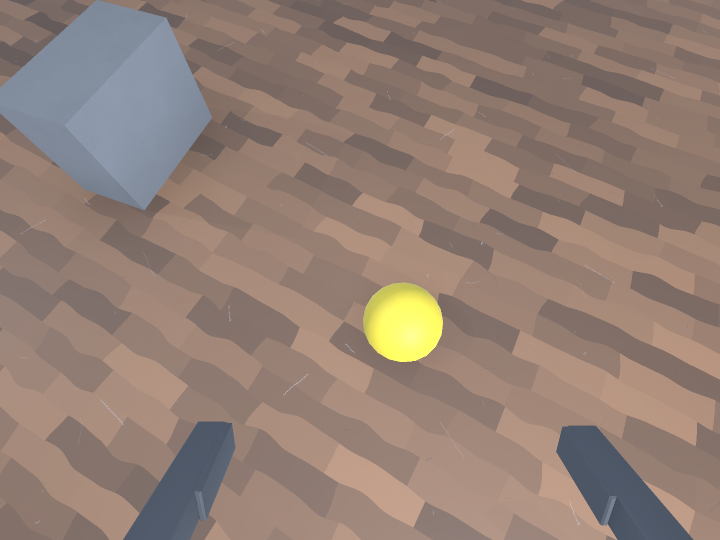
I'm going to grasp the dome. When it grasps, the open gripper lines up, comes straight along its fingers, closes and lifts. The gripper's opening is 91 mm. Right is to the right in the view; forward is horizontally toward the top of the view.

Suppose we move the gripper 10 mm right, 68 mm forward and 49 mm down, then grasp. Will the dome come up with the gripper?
No
